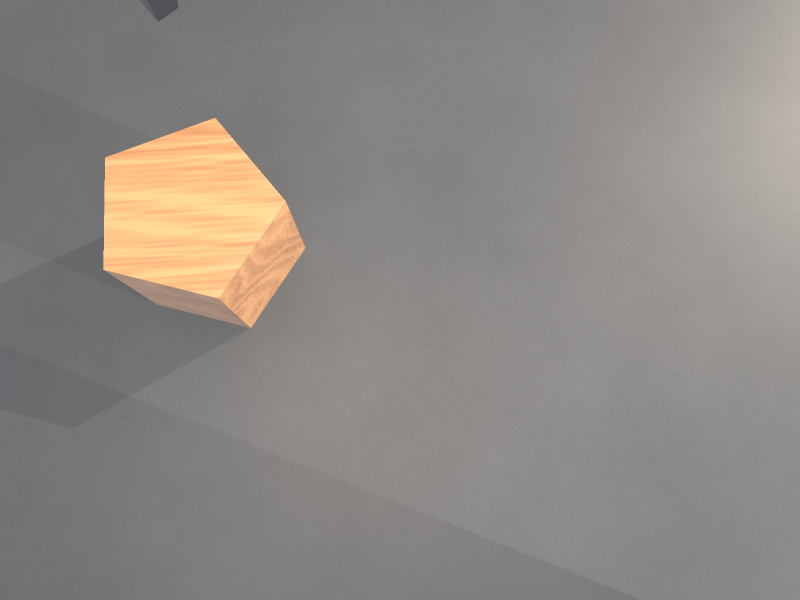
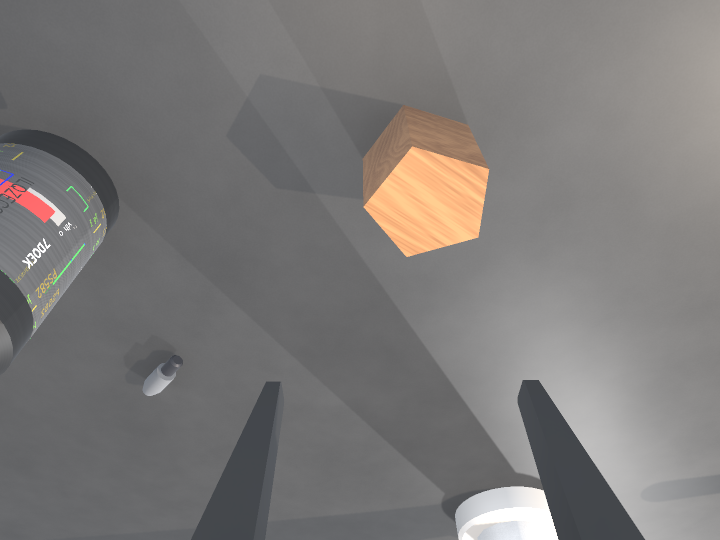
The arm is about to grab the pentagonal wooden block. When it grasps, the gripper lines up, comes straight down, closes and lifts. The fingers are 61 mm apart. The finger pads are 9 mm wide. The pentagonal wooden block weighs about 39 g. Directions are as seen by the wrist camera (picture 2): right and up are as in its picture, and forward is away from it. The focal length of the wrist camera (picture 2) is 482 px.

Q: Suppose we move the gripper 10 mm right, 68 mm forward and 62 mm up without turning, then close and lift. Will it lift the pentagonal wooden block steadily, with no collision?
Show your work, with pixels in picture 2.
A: Open fingertips: (336, 192) and (489, 191)
Their height above the table: 33 mm
Way in: clear.
The fingers overlap it by 10 mm from their tips.
Width at the pads: 45 mm
Once gripped, the pads press on it head-on.
Weight: about 39 g
Center of mass: (423, 179), 2 mm horizontally from the middle of where it's gripped
The pads can hold that.
Answer: Yes.
